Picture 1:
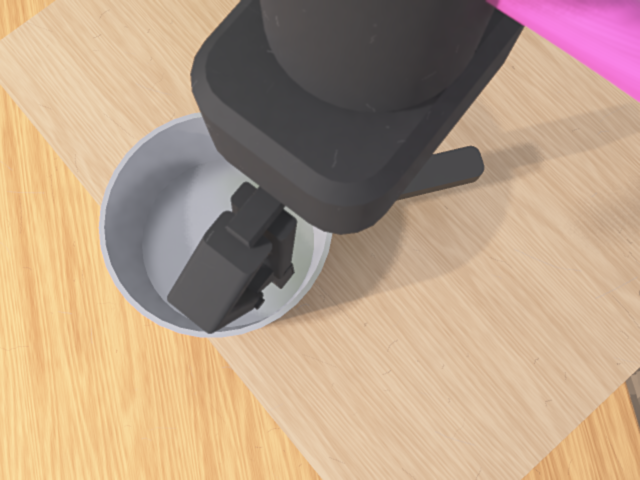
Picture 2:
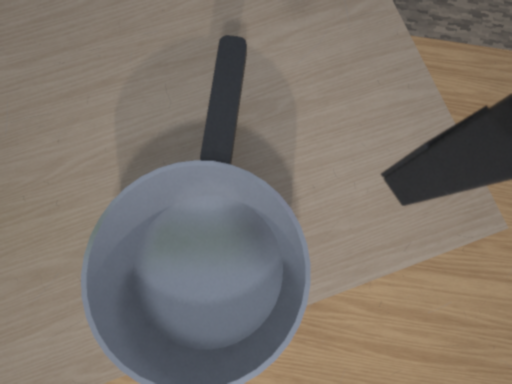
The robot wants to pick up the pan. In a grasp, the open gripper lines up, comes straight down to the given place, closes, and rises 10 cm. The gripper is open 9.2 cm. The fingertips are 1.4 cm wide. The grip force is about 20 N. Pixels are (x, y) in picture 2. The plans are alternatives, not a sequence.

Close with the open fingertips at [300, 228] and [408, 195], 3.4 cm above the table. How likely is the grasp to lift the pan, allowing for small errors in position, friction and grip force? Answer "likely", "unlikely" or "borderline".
unlikely

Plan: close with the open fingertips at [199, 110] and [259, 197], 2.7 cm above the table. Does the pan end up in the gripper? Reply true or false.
false
